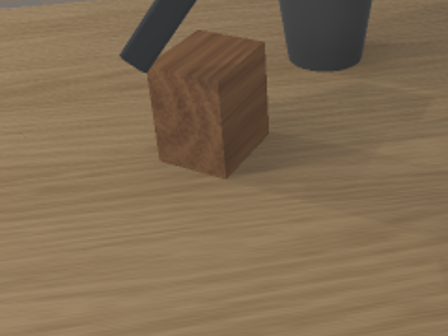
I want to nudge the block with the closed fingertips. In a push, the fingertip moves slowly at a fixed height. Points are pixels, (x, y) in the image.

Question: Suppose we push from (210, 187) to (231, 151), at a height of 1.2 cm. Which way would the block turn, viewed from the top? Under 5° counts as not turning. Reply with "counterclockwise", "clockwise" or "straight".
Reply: counterclockwise

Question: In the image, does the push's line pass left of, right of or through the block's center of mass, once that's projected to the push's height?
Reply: Right of it

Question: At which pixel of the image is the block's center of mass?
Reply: (211, 102)

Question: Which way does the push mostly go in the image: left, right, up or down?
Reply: up
